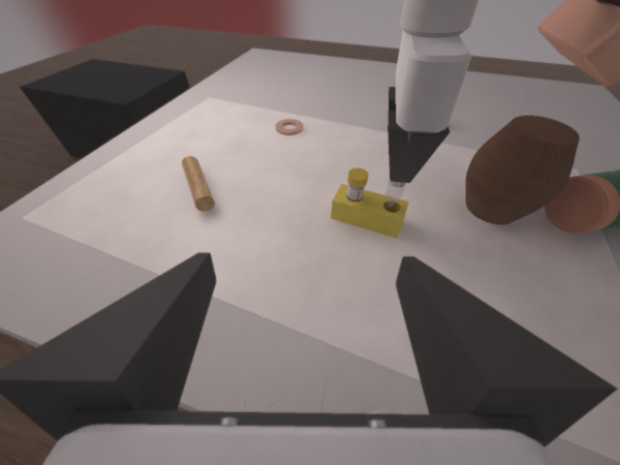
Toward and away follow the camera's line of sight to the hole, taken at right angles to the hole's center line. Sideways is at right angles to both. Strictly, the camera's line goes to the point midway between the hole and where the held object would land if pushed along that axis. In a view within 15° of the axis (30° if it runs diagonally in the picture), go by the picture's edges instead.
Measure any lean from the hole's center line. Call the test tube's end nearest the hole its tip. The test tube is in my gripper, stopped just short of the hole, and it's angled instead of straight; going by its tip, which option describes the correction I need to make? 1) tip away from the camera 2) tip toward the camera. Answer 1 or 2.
1
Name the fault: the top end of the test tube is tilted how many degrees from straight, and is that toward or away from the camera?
11 degrees away from the camera
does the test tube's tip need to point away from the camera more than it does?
yes
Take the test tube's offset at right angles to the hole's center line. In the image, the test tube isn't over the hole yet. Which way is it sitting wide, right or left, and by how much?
Left, 1.7 mm
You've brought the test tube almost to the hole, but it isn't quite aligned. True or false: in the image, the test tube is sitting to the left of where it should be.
True
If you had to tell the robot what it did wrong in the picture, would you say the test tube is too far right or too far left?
I'd say it's too far left.
